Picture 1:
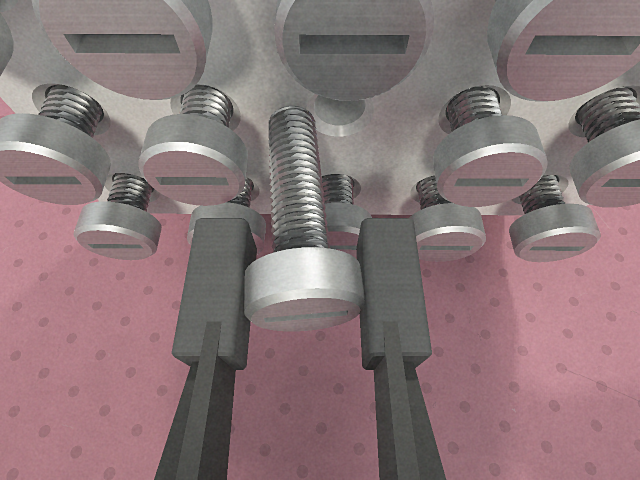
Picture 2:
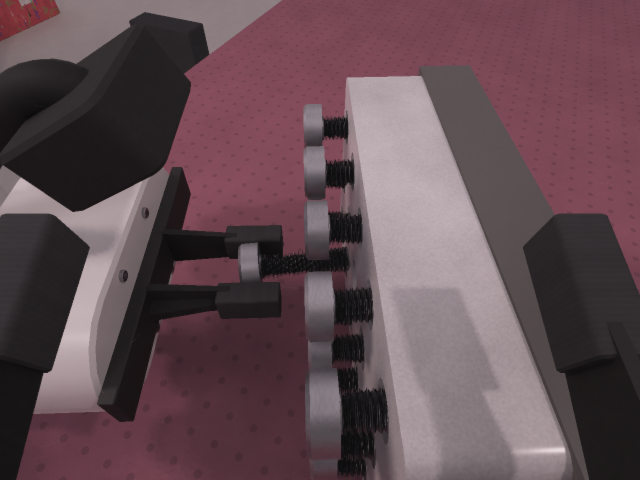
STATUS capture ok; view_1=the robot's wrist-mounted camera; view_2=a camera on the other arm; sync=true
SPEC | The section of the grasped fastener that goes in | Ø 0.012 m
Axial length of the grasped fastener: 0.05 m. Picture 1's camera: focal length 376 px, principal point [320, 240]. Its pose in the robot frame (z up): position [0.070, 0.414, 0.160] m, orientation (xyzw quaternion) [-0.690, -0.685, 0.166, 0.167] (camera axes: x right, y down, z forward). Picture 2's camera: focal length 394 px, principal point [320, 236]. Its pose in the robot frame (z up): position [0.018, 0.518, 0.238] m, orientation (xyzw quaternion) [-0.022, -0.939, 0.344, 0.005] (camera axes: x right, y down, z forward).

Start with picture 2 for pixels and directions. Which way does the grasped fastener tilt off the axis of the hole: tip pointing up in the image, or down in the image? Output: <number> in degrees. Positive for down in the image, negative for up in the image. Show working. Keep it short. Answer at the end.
Tip at [347, 258]
30 mm back along its center line: [283, 264]
If it were straight, that would be at [283, 260]
The difference has a component of 4.4 px down in the image
At about 2.15 px/mm, that's 4.4 / 2.15 = 2.0 mm
Its back end leans asin(2.0 / 30) = 4° that way, so its tip points up in the image
So: -4

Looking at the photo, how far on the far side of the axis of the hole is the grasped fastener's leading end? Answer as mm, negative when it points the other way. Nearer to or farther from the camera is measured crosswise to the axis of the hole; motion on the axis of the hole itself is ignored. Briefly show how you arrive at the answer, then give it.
Picture 2: tip at [347, 258], hole at [354, 277]
Picture 1: tip at [291, 122], hole at [339, 112]
Let g be the gap along the axis, d the offset away from picture 2's camera, and s the offset downward in picture 2
s ≈ -8.9 mm
In picture 2 it looks 2.8 mm out along the axis: 1.0 g + 0.1 d = 2.8
In picture 1 it looks -12.1 mm across the axis (right is positive): -0.63 d + 0.77 s = -12.1
Solving: g = 2.0 mm, d = 8.3 mm
So: 8.3

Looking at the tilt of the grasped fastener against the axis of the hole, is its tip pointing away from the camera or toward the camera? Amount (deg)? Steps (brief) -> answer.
If it were straight, the grasped fastener would be seen about 85° from end-on
It's seen about 81° from end-on
Its back end leans 85 - 81 = 4° toward the camera, so its tip points away from the camera
So: Away, 4 degrees
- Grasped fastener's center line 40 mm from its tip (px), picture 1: [302, 269]
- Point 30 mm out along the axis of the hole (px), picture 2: [287, 279]
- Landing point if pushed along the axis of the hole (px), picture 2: [352, 258]
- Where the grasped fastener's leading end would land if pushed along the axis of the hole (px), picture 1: [291, 116]
